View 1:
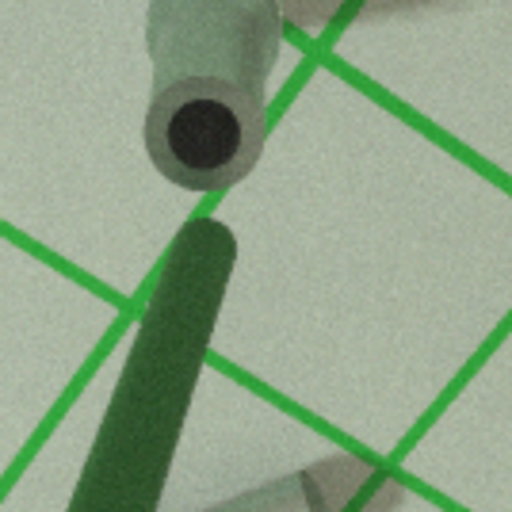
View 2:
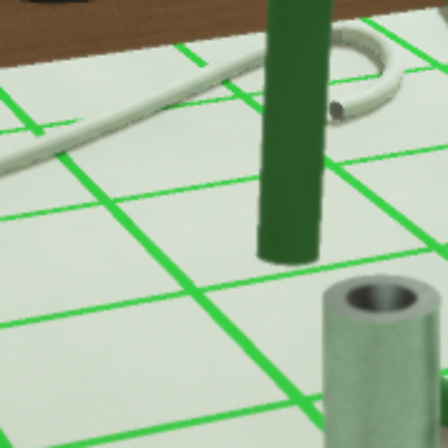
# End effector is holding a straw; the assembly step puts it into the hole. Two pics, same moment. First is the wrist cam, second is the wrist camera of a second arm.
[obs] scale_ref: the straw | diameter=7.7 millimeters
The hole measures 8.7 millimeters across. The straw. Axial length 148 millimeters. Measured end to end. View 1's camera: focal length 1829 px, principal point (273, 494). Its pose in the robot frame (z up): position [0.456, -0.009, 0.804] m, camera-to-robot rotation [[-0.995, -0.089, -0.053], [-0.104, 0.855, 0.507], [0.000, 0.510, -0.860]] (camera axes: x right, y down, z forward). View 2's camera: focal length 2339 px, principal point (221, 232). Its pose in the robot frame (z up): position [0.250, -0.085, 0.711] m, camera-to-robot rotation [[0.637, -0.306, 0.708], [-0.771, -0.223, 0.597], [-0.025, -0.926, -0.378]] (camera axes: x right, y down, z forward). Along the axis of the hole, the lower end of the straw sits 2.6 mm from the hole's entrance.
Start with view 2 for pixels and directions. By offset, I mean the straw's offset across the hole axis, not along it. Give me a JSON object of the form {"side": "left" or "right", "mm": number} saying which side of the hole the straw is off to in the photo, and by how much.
{"side": "left", "mm": 11.2}
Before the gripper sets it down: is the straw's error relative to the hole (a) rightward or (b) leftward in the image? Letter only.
b
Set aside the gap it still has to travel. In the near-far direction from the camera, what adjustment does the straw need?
Move it nearer the camera.
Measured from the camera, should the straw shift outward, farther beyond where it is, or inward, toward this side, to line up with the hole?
Inward
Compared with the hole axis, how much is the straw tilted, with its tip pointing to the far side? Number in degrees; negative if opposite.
-5
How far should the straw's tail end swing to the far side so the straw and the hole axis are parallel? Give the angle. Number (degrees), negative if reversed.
-5
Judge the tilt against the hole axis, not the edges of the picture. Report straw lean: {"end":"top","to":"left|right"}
{"end":"top","to":"right"}
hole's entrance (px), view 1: (204, 134)
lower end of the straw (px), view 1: (205, 247)
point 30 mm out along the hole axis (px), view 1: (194, 234)
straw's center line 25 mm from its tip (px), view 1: (173, 337)
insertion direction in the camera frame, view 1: [0.00, -0.51, 0.86]
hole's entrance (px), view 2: (381, 297)
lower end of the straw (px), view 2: (287, 256)
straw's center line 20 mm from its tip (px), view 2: (295, 97)
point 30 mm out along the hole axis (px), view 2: (381, 59)
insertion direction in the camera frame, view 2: [0.03, 0.93, 0.38]
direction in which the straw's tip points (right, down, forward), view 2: [-0.04, 0.95, 0.30]
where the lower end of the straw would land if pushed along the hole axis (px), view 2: (288, 276)
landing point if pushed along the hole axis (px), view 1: (206, 239)
